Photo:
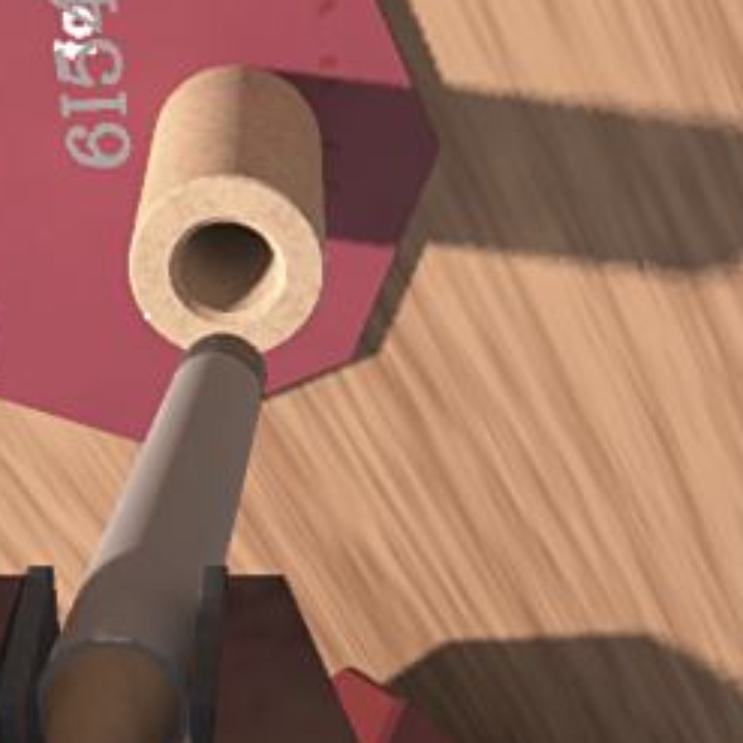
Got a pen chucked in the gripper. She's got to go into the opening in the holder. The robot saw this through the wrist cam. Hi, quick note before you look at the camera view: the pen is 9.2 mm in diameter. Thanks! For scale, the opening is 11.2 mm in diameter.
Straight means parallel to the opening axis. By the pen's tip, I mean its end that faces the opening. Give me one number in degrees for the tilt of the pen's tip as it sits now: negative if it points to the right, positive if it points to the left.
-4°
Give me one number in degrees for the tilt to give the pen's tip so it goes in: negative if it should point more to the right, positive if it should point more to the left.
+4°
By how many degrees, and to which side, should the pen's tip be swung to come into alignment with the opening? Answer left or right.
4 degrees, left
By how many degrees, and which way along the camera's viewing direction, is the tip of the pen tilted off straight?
13° away from the camera
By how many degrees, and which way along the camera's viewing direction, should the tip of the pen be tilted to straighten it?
13° toward the camera
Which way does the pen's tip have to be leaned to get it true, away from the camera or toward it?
Toward
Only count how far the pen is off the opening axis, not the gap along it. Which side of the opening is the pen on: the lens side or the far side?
the far side
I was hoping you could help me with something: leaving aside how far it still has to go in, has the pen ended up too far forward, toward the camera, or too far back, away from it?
back
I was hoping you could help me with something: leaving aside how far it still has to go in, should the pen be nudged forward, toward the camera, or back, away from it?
forward
